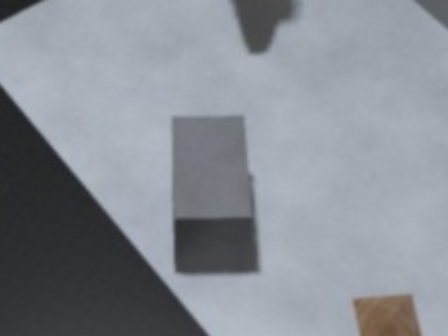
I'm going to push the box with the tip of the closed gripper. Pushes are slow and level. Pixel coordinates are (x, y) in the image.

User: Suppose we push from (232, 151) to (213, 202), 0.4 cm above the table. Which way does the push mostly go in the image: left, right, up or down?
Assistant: down

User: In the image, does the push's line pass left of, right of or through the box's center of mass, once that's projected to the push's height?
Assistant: Through it

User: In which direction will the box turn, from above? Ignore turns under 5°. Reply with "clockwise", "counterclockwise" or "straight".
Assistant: straight
